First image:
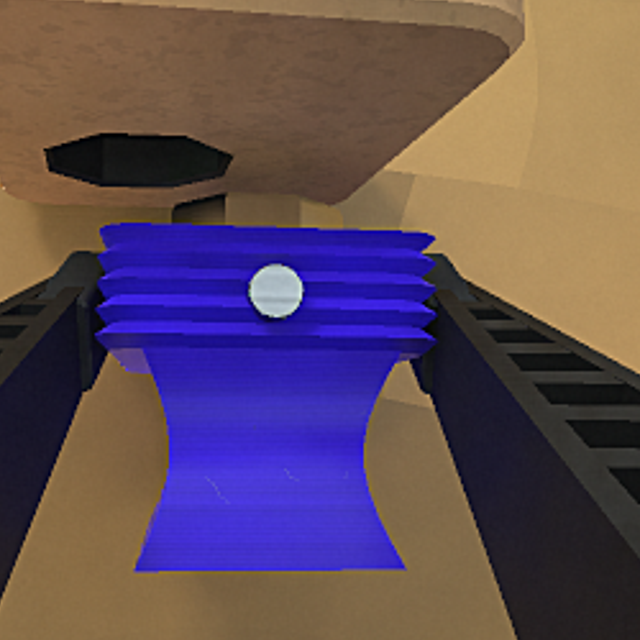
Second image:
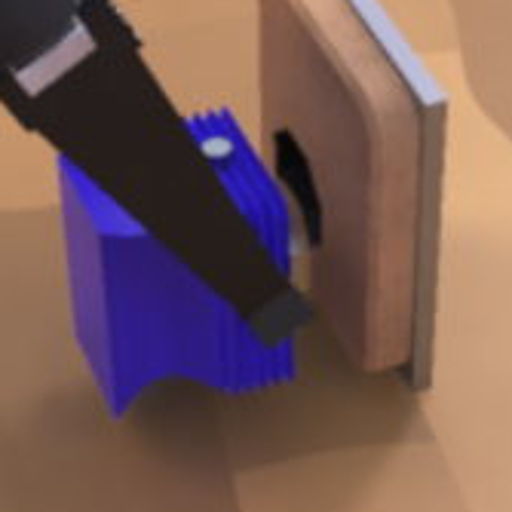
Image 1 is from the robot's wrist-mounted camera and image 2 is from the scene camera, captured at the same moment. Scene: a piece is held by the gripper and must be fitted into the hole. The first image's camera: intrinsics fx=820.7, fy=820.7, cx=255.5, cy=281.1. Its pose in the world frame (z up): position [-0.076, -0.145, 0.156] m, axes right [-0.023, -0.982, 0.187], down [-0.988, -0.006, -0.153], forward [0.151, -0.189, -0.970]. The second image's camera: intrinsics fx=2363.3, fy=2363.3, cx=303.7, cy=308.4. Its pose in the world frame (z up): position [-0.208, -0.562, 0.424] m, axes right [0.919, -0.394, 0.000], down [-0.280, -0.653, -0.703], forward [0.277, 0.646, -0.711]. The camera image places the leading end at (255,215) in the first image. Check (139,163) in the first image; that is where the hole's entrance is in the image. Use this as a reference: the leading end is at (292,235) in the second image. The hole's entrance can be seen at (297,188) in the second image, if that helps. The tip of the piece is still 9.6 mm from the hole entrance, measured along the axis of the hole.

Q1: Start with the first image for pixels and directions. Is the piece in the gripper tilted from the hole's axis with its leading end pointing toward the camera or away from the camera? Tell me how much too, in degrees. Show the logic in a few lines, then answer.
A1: If it were straight, the piece would be seen about 77° from end-on
It's seen about 75° from end-on
Its tail end leans 77 - 75 = 2° toward the camera, so its leading end points away from the camera
=> Away, 2°

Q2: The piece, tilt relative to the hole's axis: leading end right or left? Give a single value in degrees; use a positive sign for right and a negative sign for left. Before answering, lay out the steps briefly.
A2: Leading end at (255,215)
50 mm back along its center line: (252,518)
If it were straight, that would be at (262,517)
The difference has a component of 10.3 px left
At about 6.21 px/mm, that's 10.3 / 6.21 = 1.7 mm
Its tail end leans asin(1.7 / 50) = 2° that way, so its leading end points right
=> 2

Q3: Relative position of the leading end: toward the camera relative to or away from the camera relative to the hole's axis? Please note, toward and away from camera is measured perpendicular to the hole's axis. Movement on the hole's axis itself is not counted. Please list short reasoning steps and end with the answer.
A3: The first image: leading end at (255,215), hole at (139,163)
The second image: leading end at (292,235), hole at (297,188)
Let g be the gap along the axis, d the offset away from the first image's camera, and s the offset to the right in the first image
s ≈ 19.7 mm
In the first image it looks 8.3 mm out along the axis: 0.96 g + 0.29 d - 0.02 s = 8.3
In the second image it looks 10.8 mm across the axis (down is positive): 0.79 d + 0.61 s = 10.8
Solving: g = 9.5 mm, d = -1.5 mm
=> Toward
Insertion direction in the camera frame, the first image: [-0.02, -0.99, 0.15]
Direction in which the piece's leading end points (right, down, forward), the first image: [0.01, -0.98, 0.17]
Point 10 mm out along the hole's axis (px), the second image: (261,199)
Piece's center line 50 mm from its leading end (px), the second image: (99,284)
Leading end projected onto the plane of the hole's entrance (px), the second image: (327,225)
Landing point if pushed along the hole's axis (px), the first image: (253,160)
